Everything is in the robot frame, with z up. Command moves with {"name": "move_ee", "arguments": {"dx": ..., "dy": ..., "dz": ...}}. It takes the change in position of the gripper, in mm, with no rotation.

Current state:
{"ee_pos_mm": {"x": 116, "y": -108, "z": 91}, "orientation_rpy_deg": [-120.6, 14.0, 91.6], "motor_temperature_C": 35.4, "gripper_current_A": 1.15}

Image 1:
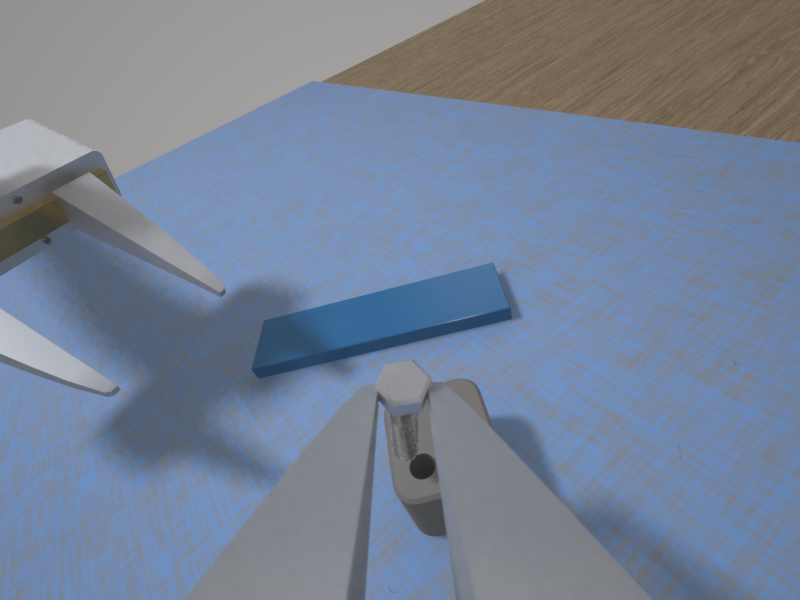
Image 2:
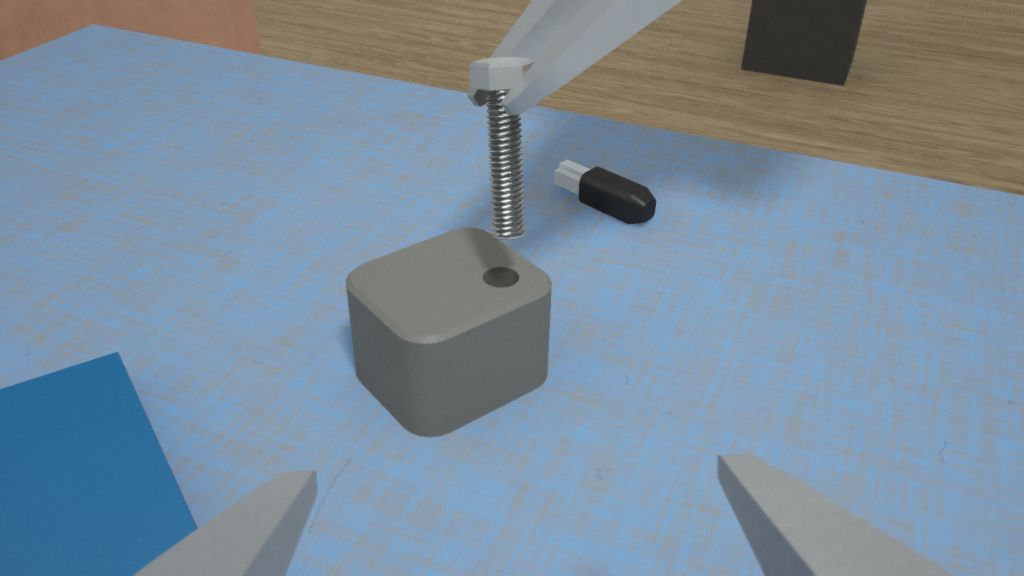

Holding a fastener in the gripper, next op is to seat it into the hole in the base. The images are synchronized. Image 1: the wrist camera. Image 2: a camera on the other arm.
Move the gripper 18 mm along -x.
{"name": "move_ee", "arguments": {"dx": -18, "dy": 0, "dz": 0}}
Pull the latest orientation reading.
[-120.6, 14.0, 91.6]
